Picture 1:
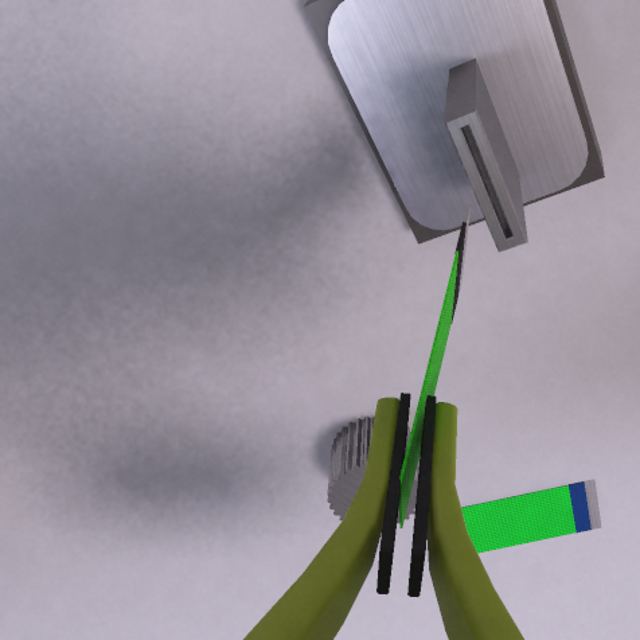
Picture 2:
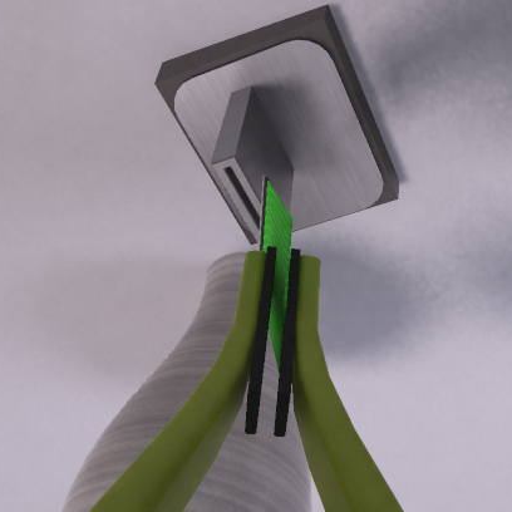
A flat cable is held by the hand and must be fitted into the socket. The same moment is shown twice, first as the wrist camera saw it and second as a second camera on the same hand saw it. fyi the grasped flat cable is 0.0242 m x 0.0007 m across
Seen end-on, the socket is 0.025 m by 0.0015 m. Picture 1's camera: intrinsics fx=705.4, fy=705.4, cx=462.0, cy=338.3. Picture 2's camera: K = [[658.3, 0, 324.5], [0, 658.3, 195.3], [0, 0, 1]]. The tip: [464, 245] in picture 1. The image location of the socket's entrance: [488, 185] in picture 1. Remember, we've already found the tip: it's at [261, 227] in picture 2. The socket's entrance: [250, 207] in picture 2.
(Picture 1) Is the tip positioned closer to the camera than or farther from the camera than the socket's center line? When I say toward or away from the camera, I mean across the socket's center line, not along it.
Farther

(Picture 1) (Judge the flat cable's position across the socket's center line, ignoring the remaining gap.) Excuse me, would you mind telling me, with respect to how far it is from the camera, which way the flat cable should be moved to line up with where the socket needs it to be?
Nearer the camera

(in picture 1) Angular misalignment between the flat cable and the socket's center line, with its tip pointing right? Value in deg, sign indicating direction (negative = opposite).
11

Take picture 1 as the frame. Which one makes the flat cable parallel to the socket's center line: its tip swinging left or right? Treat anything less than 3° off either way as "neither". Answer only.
Left

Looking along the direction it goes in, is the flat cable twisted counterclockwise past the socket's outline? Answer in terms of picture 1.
No.

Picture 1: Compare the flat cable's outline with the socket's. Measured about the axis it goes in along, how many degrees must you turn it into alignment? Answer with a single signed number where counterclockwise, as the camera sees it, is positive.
+28 degrees

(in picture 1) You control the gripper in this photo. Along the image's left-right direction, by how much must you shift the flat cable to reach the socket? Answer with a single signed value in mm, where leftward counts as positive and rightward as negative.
-5 mm

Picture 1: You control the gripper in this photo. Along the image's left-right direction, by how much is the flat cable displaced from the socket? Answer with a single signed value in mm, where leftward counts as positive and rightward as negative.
+5 mm

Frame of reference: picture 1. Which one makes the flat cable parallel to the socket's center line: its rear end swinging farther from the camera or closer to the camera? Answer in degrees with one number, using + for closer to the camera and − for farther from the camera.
26

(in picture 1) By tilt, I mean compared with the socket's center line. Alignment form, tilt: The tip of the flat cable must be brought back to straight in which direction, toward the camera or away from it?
The tip must be brought back 26° away from the camera.

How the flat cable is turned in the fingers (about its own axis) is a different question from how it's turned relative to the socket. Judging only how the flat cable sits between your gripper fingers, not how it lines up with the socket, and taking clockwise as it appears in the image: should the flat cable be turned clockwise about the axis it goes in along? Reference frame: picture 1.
Yes

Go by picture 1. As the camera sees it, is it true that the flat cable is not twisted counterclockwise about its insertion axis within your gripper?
No
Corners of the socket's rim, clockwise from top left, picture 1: [461, 129], [468, 126], [512, 237], [505, 239]
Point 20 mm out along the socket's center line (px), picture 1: [489, 230]
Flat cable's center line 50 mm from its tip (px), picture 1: [400, 507]
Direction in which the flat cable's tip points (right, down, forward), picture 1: [0.19, -0.86, 0.48]
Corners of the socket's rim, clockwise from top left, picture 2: [224, 169], [230, 167], [273, 243], [268, 244]
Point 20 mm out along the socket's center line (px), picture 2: [240, 260]
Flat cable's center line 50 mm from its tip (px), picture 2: [285, 296]
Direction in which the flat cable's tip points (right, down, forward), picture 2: [-0.17, -0.16, 0.97]
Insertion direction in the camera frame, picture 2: [0.01, -0.57, 0.82]
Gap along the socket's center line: 15 mm
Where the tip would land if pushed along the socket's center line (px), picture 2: [266, 189]
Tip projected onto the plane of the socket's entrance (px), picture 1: [465, 211]
